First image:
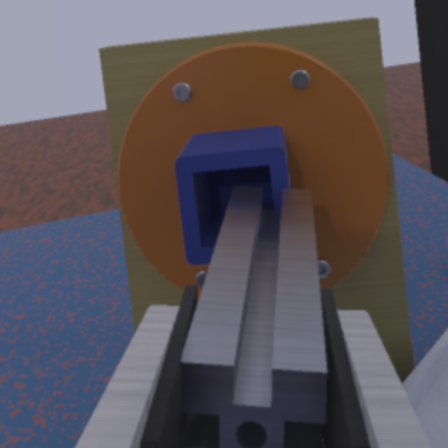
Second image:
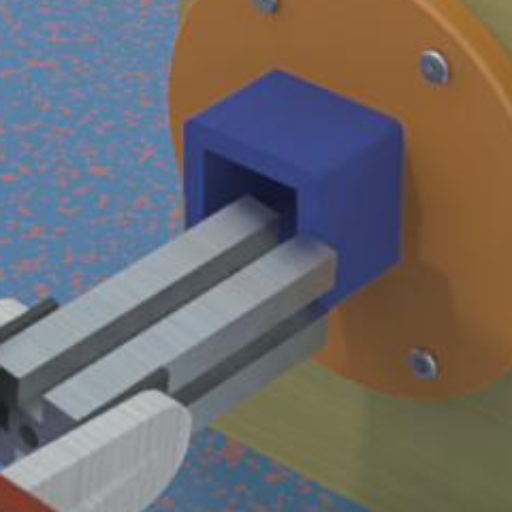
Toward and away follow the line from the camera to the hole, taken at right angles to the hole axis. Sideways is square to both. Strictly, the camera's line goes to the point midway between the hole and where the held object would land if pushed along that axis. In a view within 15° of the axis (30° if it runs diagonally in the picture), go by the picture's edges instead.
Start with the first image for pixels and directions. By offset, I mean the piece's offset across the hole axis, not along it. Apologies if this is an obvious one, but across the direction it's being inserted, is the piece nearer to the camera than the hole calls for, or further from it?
further

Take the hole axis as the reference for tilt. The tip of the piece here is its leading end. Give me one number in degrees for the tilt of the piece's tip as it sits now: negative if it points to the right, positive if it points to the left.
-2.1°

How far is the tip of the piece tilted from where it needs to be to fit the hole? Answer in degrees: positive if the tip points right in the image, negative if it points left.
+2.1°

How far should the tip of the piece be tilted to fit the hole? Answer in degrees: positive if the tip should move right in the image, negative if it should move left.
-2.1°

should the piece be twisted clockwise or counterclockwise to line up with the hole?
counterclockwise

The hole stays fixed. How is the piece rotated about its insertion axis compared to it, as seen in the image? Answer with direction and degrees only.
clockwise 7.6 degrees

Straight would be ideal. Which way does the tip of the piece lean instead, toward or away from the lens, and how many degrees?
Toward the lens, 2.1°

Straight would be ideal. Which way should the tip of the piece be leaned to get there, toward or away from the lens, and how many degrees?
Away from the lens, 2.1°

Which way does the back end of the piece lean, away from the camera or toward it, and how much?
Away from the camera, 2.1 degrees.

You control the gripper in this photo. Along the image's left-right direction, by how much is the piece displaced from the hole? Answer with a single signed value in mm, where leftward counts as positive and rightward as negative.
-10.0 mm

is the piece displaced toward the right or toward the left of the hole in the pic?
toward the right

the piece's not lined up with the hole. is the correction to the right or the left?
to the left
